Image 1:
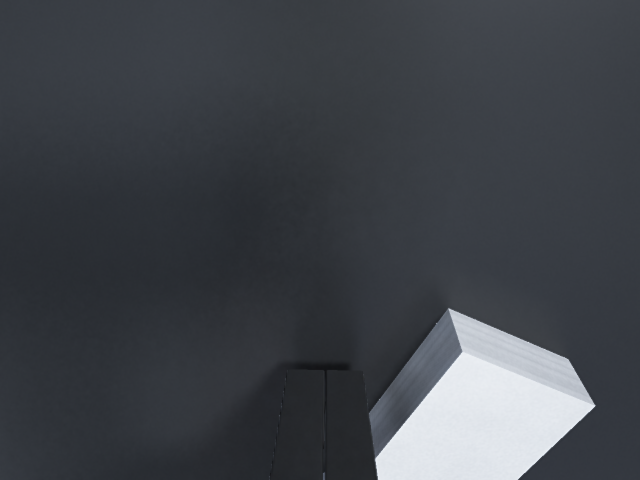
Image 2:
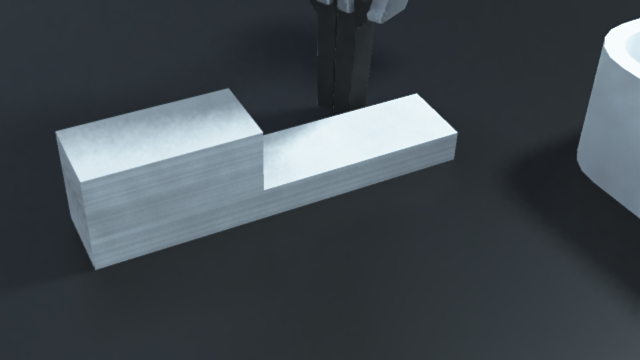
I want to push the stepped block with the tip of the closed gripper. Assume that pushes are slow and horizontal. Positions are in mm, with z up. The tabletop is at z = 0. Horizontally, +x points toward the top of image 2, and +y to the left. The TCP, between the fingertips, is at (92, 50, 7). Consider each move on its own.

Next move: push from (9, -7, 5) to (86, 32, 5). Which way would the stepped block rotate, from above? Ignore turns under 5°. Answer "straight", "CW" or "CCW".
CCW

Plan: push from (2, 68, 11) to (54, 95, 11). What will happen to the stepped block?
It slides, and turns counterclockwise by about 40° (seen from above).

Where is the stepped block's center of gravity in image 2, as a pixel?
(223, 168)

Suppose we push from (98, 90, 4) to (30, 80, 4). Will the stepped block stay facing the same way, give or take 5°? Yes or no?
No

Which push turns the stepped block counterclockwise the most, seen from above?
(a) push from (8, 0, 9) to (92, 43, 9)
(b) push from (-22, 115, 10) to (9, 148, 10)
(a)

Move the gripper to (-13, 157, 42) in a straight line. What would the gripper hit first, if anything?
The stepped block
